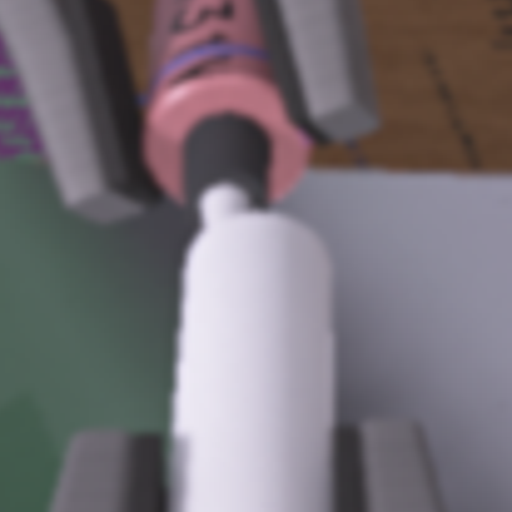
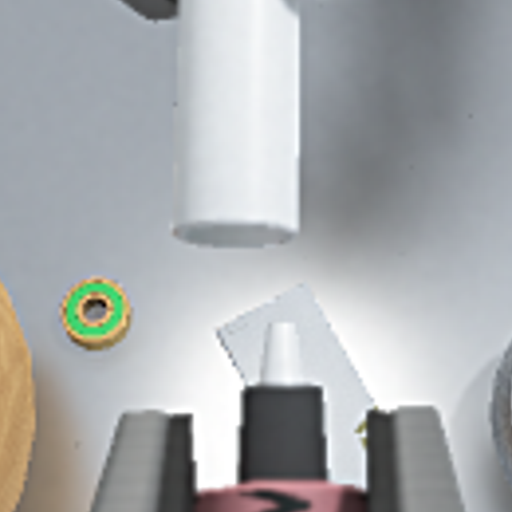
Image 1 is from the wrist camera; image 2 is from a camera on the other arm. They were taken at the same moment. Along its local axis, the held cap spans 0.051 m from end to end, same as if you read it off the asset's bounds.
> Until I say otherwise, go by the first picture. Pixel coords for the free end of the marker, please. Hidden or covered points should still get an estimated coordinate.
(225, 246)
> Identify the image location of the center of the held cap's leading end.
(259, 268)
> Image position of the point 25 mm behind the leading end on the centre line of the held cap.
(253, 464)
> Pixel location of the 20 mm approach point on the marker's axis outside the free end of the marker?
(221, 390)
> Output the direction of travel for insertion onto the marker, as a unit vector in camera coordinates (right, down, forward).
[-0.02, -0.48, 0.88]
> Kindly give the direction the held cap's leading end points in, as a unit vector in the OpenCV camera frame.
[0.00, -0.47, 0.88]
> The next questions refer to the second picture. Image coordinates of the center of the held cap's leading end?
(234, 236)
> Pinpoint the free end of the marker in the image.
(281, 324)
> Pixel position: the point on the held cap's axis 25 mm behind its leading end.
(239, 5)
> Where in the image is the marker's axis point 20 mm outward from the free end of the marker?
(280, 135)
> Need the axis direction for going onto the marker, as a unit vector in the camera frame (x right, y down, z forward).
[0.02, 0.94, -0.34]
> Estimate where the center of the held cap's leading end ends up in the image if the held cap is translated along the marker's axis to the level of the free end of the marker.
(234, 320)
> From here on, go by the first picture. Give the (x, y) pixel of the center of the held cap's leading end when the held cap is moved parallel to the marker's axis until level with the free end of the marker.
(259, 210)
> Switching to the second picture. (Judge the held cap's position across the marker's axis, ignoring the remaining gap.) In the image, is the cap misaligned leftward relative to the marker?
Yes
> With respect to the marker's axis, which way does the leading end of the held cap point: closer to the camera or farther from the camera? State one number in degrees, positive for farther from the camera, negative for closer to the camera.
1
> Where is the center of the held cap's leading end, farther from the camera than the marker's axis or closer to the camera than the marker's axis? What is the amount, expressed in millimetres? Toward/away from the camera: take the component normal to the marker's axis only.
closer, 2.4 mm
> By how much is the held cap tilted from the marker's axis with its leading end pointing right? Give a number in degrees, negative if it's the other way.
-1
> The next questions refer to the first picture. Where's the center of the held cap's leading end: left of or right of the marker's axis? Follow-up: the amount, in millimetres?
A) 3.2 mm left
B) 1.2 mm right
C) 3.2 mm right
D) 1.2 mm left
C
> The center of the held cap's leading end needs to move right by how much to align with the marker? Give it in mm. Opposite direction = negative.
-3.2
